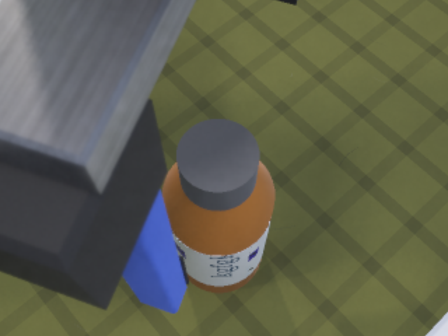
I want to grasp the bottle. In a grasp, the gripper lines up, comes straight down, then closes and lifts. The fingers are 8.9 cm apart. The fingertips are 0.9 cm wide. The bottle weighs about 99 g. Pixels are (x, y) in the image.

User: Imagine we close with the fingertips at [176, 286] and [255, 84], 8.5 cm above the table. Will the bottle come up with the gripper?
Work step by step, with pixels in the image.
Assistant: Way in: clear.
The fingers overlap it by 2.2 cm from their tips.
Width at the pads: 3.2 cm
Once gripped, the pads press on it about 30° from head-on.
Weight: about 99 g
Center of mass: [218, 219], 0.0 cm horizontally from the middle of where it's gripped
The pads can hold that.
Answer: Yes
